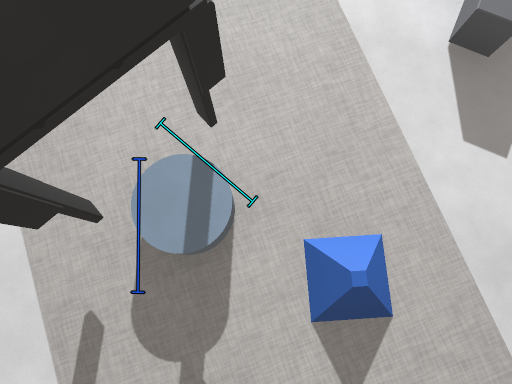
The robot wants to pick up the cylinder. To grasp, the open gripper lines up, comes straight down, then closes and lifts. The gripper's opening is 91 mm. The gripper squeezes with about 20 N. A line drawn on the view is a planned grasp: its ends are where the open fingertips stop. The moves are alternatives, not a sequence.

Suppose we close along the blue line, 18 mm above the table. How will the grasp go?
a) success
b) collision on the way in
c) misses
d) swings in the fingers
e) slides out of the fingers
e

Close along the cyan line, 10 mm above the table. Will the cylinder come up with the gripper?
No

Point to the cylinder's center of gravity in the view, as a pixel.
(186, 206)
